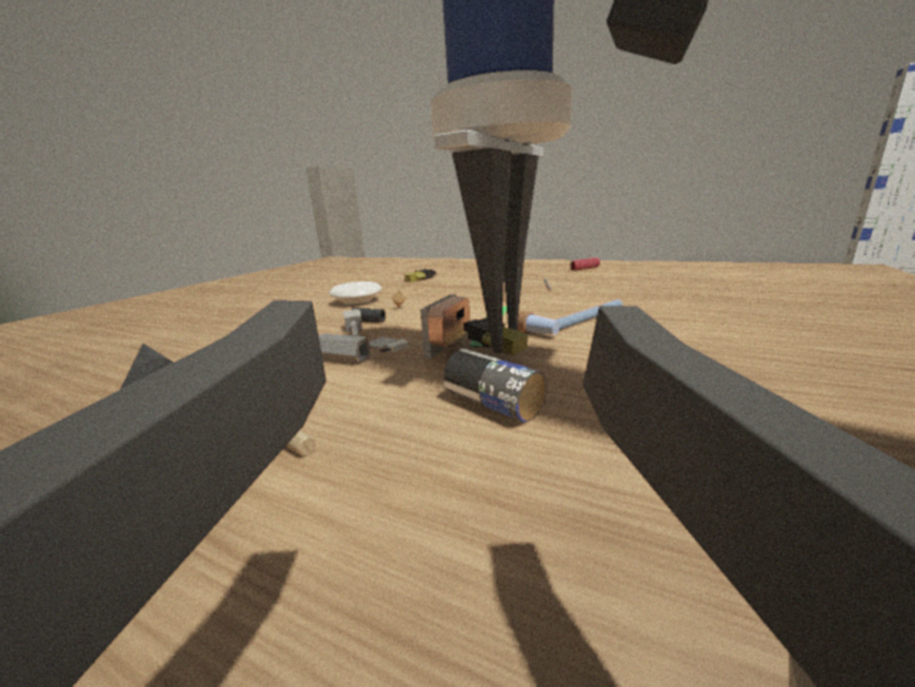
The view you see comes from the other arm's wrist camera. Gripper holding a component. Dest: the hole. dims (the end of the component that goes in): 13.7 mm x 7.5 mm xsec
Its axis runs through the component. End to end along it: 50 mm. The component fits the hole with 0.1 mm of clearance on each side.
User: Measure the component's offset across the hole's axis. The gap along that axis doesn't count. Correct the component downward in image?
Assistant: No
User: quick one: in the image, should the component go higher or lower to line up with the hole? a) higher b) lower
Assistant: a
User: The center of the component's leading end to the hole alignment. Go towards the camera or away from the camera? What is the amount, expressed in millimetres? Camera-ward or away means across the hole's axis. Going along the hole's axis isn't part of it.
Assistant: Unclear from this view: probably between 13.0 mm towards and 2.0 mm towards. A closer look or another angle would help.
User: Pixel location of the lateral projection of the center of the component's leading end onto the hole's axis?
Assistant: [467, 314]
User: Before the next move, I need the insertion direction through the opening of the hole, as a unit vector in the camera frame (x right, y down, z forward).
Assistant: [-0.90, -0.10, 0.43]
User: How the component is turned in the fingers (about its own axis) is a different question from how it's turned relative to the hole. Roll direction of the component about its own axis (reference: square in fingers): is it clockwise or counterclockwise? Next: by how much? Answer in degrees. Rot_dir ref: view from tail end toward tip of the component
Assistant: Can't tell exactly from this view: somewhere between 27° clockwise and 10° counterclockwise. A closer look or another angle would help.
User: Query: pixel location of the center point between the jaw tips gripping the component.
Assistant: [505, 344]
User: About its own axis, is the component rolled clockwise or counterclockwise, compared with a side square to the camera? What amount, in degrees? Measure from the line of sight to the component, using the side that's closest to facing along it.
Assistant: Hard to tell from this view: probably between 2° clockwise and 35° counterclockwise. I'd look again from closer, or from another side.
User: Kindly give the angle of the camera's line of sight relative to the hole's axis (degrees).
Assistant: 65
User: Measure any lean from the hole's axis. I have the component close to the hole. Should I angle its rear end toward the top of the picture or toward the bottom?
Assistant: Top
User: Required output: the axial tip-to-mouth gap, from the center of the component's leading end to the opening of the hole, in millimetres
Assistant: 5.2
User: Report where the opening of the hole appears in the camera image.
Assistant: [460, 314]
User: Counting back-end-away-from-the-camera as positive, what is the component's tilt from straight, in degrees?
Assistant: -22 degrees
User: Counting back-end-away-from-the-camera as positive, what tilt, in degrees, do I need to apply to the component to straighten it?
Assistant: 22 degrees
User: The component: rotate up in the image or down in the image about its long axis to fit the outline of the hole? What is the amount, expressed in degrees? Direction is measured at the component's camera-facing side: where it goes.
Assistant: Unclear from this view: somewhere between 11° up and 25° down. I'd look again from closer, or from another side.
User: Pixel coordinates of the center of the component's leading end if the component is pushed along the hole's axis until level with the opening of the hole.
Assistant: [463, 324]
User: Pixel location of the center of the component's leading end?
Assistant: [469, 324]
